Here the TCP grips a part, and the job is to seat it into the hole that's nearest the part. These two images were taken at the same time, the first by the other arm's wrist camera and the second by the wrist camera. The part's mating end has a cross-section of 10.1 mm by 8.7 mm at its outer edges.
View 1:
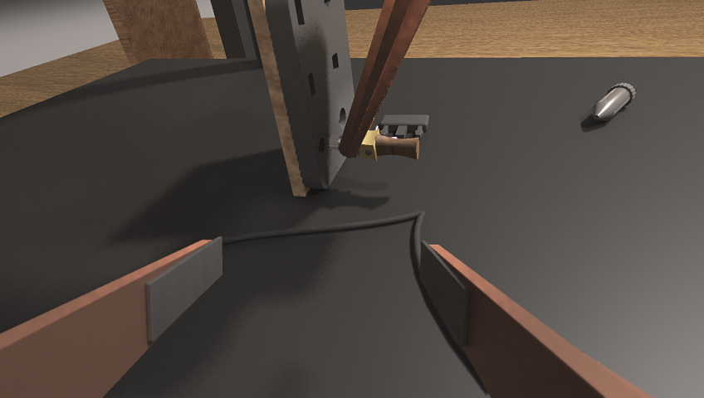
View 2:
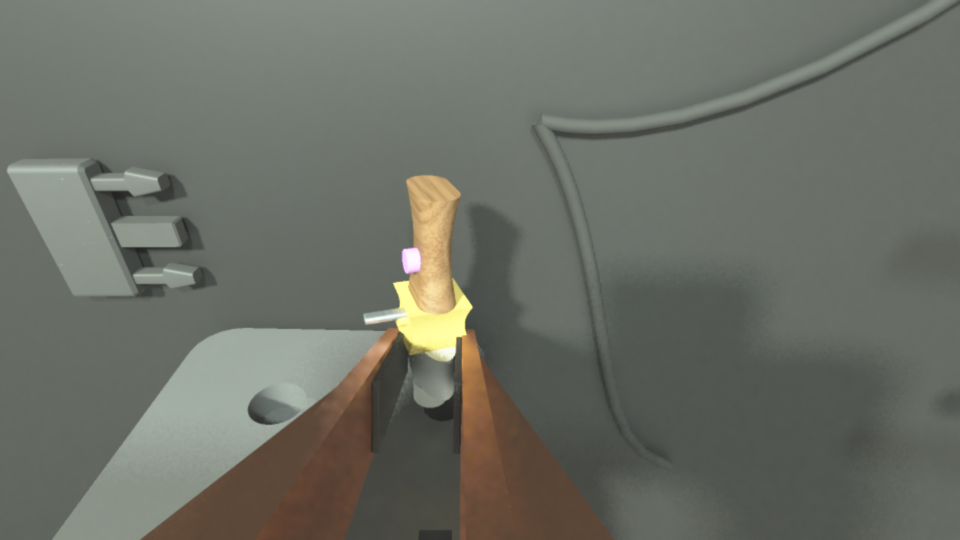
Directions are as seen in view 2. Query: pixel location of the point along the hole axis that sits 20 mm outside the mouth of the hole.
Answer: (442, 348)

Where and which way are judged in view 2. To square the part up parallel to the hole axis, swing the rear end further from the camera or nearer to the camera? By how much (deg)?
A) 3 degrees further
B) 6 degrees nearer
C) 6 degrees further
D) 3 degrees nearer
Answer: D

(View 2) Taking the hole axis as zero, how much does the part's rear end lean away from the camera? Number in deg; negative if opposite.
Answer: 3

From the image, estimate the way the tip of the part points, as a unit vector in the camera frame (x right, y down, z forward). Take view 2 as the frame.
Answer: [-0.05, 0.87, 0.49]

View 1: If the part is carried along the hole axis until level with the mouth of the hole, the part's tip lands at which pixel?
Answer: (323, 140)

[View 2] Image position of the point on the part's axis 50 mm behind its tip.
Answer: (432, 214)

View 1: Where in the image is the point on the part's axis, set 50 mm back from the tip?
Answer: (408, 147)

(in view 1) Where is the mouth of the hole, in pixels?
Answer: (322, 145)

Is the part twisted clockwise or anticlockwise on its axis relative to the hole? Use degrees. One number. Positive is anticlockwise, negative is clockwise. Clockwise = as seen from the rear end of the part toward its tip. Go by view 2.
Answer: 20

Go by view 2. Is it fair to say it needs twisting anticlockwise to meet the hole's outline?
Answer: No

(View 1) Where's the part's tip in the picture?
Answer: (331, 140)

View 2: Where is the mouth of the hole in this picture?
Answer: (442, 405)

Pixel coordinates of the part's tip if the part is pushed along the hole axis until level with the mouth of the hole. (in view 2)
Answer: (430, 411)

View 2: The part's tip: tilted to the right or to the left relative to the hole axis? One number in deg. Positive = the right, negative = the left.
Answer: -1

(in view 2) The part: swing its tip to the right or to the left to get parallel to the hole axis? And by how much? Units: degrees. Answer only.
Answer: Right, 1 degree

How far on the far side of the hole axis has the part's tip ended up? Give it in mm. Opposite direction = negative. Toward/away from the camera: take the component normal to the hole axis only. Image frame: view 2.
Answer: -1.8

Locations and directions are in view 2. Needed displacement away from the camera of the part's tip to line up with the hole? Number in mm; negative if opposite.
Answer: 1.8

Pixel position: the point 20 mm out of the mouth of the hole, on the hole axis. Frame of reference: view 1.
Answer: (351, 146)

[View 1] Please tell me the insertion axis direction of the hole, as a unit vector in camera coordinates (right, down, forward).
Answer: [-0.95, -0.07, 0.30]

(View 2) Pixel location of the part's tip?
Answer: (430, 396)

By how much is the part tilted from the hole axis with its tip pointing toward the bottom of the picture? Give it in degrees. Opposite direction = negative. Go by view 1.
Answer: -3

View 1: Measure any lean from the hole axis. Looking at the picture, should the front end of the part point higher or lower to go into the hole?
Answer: lower
